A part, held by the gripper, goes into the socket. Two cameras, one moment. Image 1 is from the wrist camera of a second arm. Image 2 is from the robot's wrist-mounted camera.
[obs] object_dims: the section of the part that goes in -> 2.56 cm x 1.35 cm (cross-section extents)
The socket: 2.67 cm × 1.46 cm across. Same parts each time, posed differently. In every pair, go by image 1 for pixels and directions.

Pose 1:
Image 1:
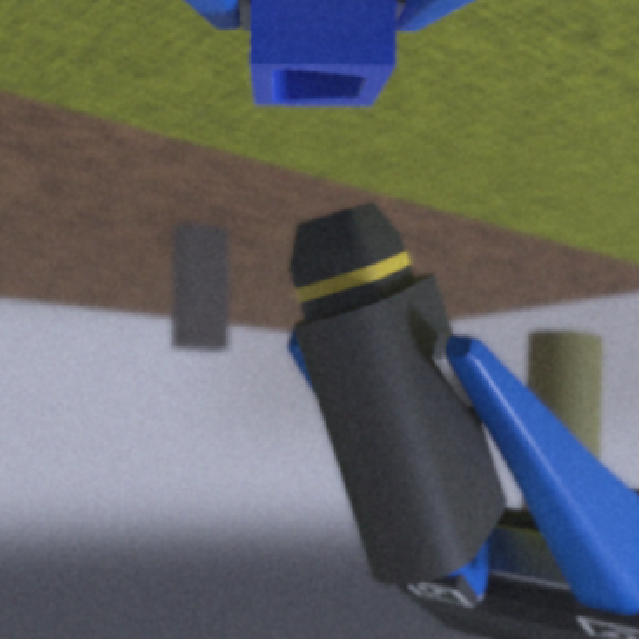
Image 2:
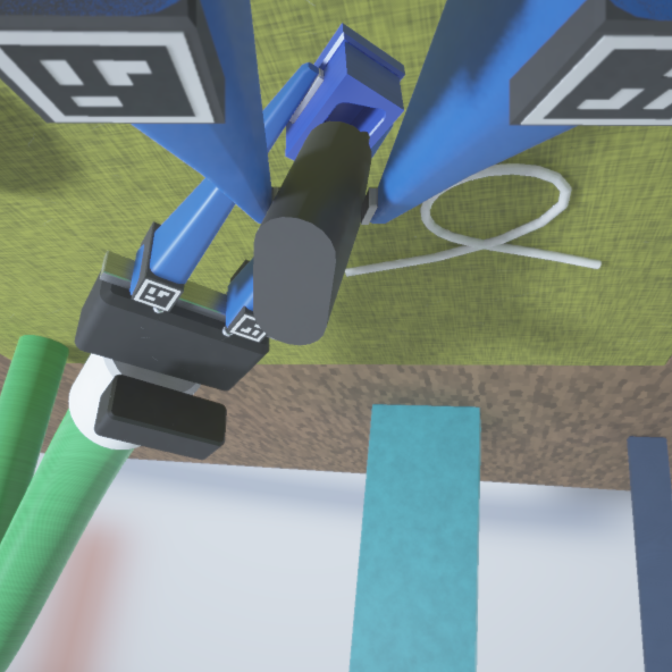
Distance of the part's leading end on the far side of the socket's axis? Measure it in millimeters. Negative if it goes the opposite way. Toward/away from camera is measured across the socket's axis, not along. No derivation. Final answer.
5.8
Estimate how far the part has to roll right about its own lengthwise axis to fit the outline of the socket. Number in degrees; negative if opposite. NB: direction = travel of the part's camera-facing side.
30
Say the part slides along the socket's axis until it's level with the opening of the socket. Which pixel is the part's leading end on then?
(340, 94)
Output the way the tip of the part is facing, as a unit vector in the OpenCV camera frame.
[-0.30, -0.95, 0.02]
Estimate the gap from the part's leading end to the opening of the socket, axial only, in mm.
20.6 mm

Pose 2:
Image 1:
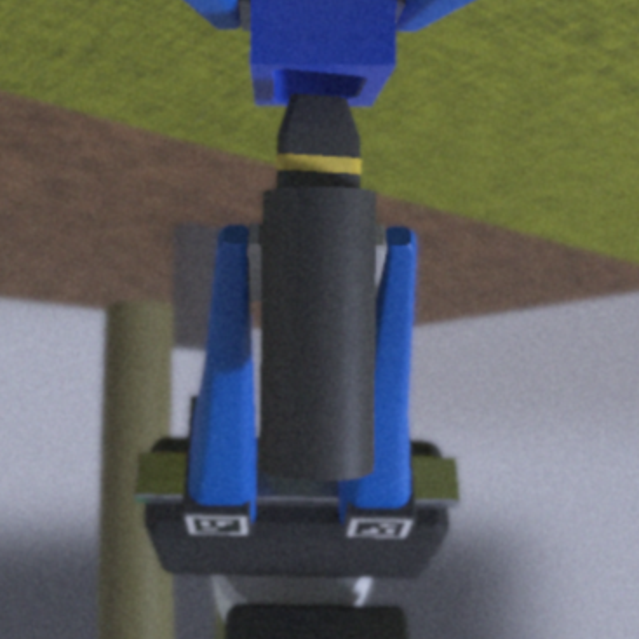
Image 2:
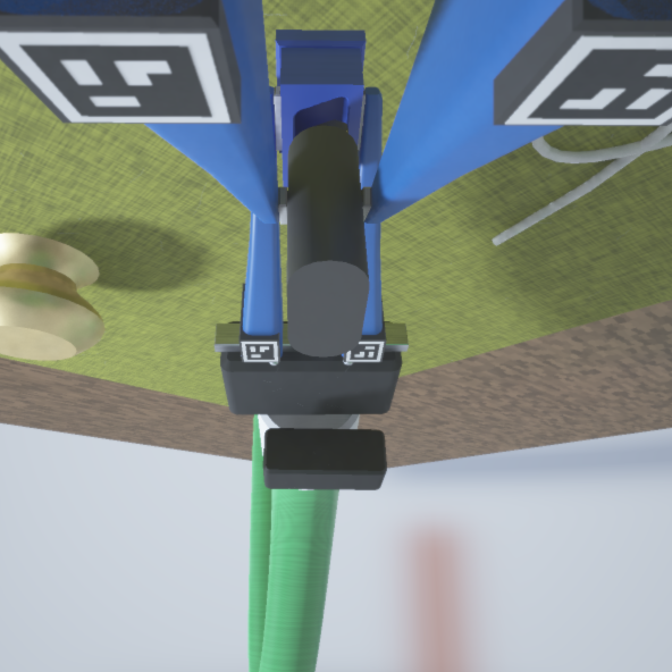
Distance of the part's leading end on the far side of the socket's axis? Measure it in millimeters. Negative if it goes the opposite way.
0.0
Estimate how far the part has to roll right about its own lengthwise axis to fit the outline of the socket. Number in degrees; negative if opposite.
0
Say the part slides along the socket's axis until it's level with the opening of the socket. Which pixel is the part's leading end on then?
(317, 87)
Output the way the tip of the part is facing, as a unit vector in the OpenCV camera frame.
[0.01, -1.00, 0.03]
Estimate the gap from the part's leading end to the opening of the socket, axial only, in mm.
2.8 mm

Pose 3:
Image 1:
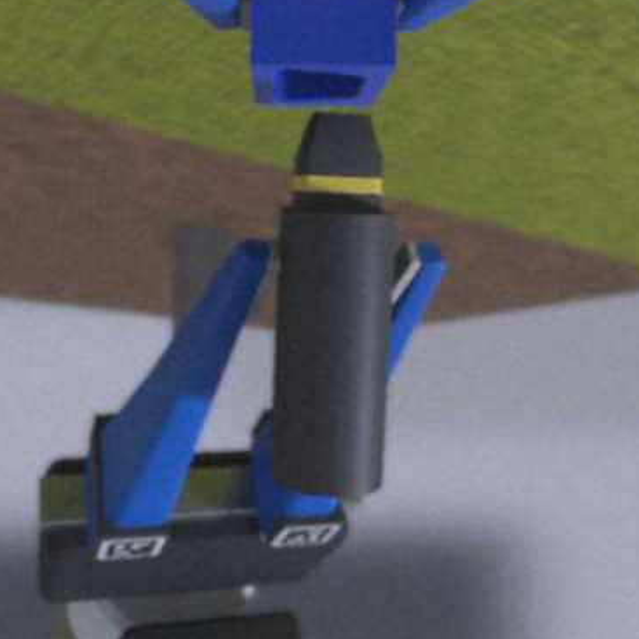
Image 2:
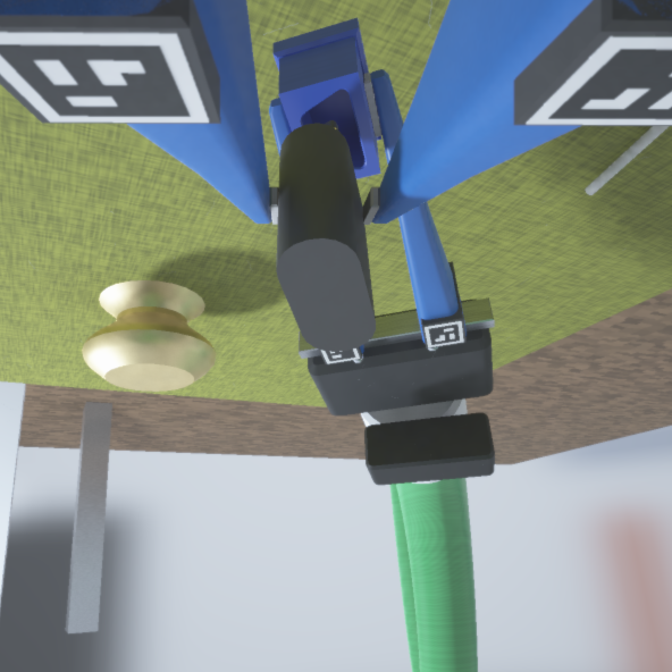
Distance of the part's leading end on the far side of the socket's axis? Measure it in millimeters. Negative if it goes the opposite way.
-0.6
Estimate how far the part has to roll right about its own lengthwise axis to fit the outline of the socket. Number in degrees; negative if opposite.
-1
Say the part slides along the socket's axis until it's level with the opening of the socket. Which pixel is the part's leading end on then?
(339, 86)
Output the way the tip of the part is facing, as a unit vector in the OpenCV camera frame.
[0.04, -1.00, -0.07]
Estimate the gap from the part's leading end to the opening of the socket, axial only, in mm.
5.0 mm

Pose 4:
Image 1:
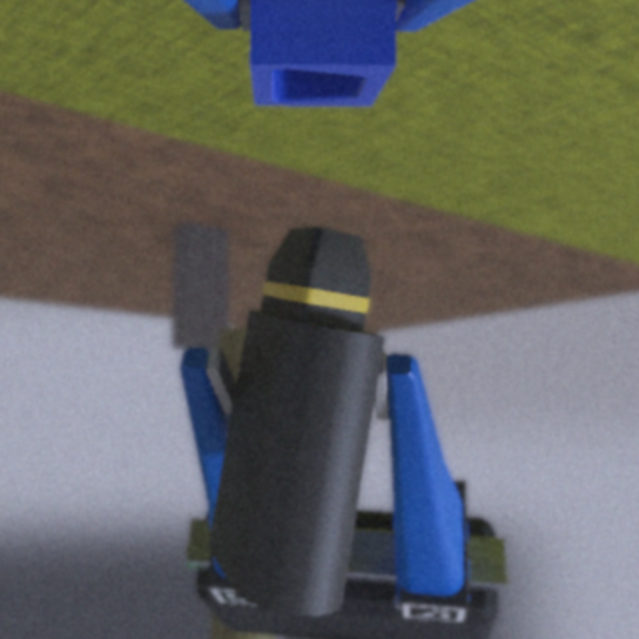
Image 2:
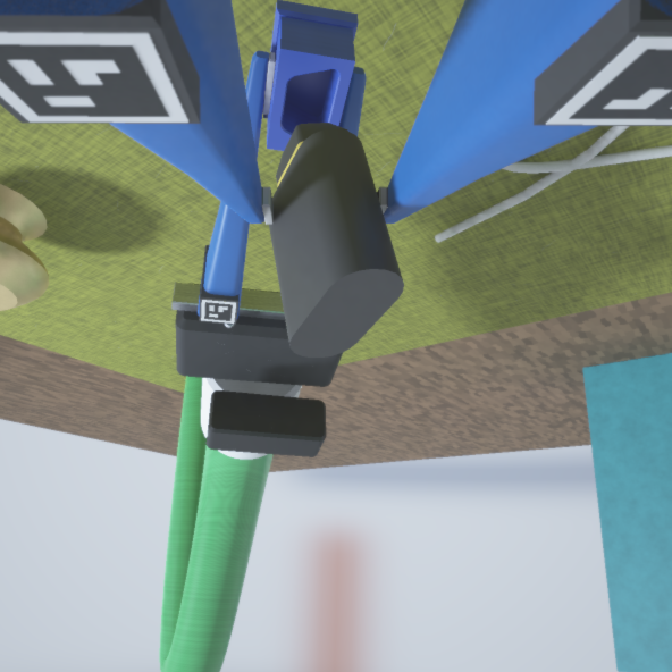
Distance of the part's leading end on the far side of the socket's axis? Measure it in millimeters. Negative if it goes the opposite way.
5.1
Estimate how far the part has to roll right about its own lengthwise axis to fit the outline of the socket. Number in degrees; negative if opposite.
-15
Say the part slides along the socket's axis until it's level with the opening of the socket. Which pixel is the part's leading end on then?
(329, 93)
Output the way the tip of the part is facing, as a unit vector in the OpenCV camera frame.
[0.17, -0.98, 0.05]
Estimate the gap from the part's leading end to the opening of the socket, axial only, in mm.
24.3 mm
